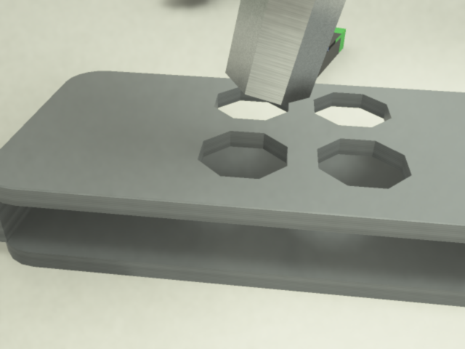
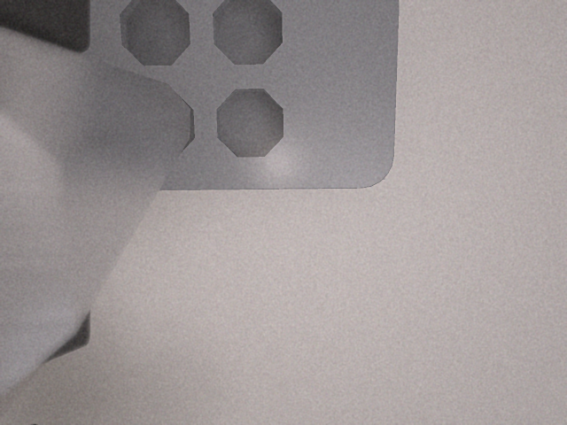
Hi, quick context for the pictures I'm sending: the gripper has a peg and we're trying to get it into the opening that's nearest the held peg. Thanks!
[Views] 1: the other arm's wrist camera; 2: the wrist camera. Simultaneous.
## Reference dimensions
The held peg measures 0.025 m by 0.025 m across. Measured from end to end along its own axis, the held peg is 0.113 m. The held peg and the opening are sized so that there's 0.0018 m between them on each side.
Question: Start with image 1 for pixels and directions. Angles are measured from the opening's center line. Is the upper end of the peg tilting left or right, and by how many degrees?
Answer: Right, 10 degrees

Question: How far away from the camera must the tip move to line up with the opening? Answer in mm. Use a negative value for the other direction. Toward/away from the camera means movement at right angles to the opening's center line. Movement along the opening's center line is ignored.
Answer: 2

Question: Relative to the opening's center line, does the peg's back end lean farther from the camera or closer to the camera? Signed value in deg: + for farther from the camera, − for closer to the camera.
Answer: -11

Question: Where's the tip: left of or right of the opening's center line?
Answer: Right

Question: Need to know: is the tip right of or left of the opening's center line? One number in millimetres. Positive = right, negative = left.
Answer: 7
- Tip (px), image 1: (270, 75)
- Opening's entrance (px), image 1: (243, 153)
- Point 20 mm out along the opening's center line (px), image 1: (245, 97)
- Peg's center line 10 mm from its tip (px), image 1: (279, 45)
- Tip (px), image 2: (153, 120)
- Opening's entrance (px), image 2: (161, 124)
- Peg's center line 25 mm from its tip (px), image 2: (139, 125)
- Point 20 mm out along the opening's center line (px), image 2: (142, 118)
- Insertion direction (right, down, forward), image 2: [0.00, -0.14, 0.99]
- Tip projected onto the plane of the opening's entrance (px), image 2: (177, 128)
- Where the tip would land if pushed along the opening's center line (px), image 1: (264, 157)

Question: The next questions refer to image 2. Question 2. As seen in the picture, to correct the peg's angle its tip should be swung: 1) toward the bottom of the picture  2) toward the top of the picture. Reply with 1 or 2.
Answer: 1

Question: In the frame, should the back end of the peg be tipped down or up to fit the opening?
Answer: up
